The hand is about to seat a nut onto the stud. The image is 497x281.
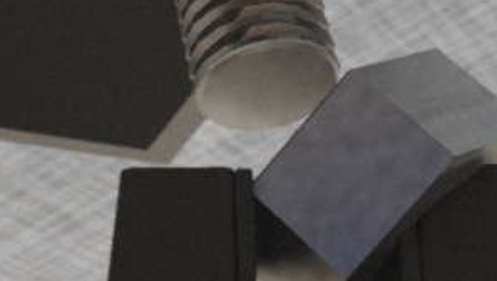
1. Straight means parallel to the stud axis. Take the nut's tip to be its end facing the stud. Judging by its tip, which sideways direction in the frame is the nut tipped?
Left

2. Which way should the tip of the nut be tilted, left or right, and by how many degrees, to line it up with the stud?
Right, 32 degrees

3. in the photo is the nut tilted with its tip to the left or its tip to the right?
left

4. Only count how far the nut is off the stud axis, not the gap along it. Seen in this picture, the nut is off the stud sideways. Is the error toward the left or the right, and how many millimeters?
Toward the right, 3.2 mm

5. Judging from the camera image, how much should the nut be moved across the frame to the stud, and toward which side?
3.2 mm toward the left

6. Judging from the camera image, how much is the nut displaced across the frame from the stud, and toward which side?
3.2 mm toward the right
